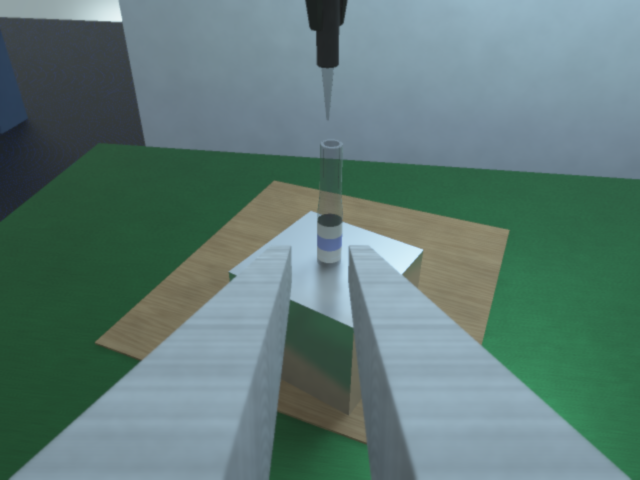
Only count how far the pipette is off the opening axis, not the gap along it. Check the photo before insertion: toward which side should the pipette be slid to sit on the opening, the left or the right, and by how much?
The right, 3 mm
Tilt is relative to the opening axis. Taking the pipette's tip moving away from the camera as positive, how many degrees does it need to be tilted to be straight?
4.2°
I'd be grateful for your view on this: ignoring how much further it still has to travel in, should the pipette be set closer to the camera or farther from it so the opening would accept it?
farther
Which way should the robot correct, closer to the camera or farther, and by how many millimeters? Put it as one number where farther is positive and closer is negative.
+3 mm
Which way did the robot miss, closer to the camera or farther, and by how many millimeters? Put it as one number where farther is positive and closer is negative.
-3 mm
